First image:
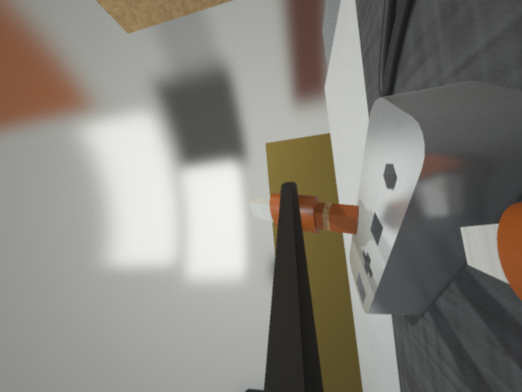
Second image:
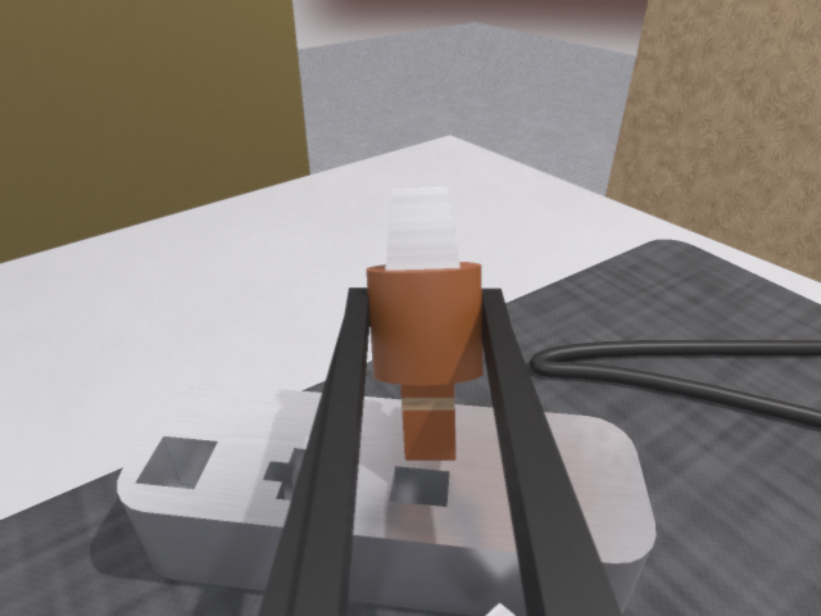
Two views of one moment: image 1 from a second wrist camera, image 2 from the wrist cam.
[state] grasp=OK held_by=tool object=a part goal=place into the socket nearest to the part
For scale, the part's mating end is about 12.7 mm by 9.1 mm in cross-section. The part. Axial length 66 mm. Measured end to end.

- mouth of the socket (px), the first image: (376, 229)
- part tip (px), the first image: (357, 220)
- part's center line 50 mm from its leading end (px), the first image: (273, 210)
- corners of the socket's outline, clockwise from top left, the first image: (374, 211), (383, 228), (377, 246), (370, 230)
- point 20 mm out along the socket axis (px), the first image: (334, 231)
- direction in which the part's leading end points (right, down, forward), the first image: [0.86, 0.07, -0.51]
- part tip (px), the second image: (431, 452)
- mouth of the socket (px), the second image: (420, 485)
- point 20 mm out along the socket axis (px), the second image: (421, 432)
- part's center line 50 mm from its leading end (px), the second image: (422, 257)
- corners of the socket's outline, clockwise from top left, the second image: (395, 466), (449, 471), (447, 507), (389, 501)
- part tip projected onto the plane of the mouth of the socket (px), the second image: (430, 471)
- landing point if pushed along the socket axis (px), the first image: (373, 219)

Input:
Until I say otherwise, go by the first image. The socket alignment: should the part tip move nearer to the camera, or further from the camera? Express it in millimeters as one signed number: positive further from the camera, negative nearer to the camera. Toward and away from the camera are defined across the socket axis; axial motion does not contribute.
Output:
-1.4

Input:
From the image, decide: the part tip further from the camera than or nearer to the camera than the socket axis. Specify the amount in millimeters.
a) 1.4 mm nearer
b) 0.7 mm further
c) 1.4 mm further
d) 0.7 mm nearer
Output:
c

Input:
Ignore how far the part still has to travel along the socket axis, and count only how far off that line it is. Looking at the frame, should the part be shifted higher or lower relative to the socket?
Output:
Lower

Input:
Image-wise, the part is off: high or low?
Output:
High

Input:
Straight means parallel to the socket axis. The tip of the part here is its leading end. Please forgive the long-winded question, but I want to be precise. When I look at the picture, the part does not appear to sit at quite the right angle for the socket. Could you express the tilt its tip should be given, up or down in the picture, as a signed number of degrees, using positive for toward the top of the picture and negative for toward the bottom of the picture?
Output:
+12°

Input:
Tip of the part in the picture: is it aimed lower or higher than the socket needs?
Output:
lower

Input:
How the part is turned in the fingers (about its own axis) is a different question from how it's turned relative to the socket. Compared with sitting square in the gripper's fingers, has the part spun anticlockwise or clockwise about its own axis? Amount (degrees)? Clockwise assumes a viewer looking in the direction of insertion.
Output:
clockwise, 5°

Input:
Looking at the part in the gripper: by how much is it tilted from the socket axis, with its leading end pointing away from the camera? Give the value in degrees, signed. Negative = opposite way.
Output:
-18

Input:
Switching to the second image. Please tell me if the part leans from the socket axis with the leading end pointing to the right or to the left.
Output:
right
